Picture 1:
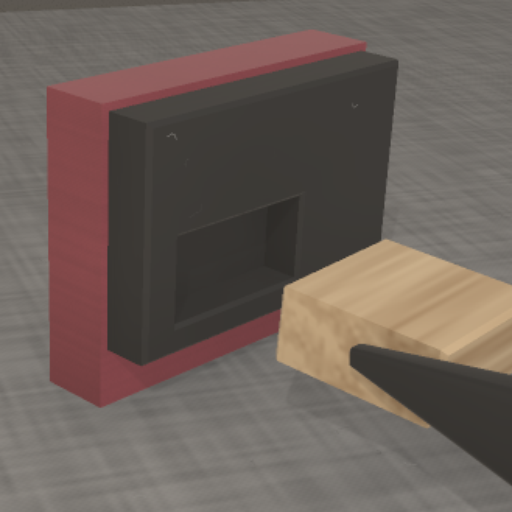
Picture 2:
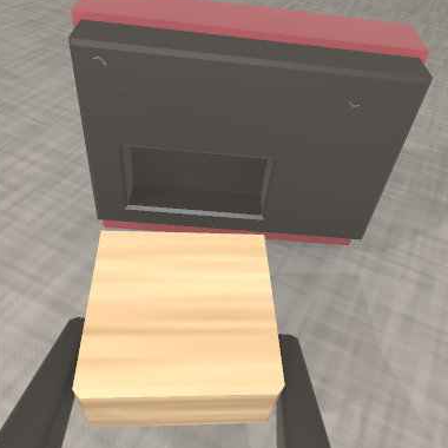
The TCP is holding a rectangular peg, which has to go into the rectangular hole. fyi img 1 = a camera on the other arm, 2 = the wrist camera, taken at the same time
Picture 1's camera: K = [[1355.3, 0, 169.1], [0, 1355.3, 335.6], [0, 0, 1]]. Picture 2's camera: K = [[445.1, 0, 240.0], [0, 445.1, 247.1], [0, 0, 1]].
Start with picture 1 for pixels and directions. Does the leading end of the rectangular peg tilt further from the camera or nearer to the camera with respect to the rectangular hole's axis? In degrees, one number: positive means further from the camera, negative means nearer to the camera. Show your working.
Leading end at [328, 296]
30 mm back along its center line: [445, 344]
If it were straight, that would be at [441, 339]
The difference has a component of 6.1 px further from the camera
At about 2.36 px/mm, that's 6.1 / 2.36 = 2.6 mm
Its tail end leans asin(2.6 / 30) = 5° that way, so its leading end points nearer to the camera
Final answer: -5
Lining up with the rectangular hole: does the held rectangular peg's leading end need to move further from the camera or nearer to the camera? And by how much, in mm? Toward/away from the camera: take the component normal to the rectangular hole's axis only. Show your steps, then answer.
Picture 1: leading end at [328, 296], rectangular hole at [241, 259]
Picture 2: leading end at [183, 252], rectangular hole at [197, 185]
Let g be the gap along the axis, d the offset away from picture 1's camera, and s the offset downward in picture 1
s ≈ 0.7 mm
In picture 1 it looks 20.8 mm out along the axis: 0.79 g + 0.61 d = 20.8
In picture 2 it looks -1.6 mm across the axis (right is positive): 0.9 d - 0.44 s = -1.6
Solving: g = 27.4 mm, d = -1.4 mm
Final answer: Further, 1.4 mm
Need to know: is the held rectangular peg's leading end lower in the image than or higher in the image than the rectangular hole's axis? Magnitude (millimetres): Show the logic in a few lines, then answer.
Leading end at [328, 296], rectangular hole at [241, 259]
Gap along the axis ≈ 27.5 mm
Pushed straight in, it lands at [237, 260]
Its miss has a component of 2.9 px toward the bottom of the picture
Scale that way ≈ 4.29 px/mm
Offset = 2.9 / 4.29 = 0.7 mm
Final answer: Lower, 0.7 mm
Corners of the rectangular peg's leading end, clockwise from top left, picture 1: [283, 287], [378, 243], [369, 303], [276, 351]
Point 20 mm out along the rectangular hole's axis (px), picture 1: [307, 284]
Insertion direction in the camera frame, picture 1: [-0.70, -0.32, 0.63]
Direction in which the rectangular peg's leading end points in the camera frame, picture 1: [-0.75, -0.35, 0.56]
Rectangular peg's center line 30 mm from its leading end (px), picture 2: [181, 364]
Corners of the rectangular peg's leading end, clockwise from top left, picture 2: [107, 230], [258, 234], [249, 272], [114, 270]
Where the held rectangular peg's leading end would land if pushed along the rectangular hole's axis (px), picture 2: [191, 184]
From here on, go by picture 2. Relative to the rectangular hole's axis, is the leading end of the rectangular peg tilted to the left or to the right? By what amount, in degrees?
Left, 4°
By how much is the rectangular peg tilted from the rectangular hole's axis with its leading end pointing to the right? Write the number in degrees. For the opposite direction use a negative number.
-4
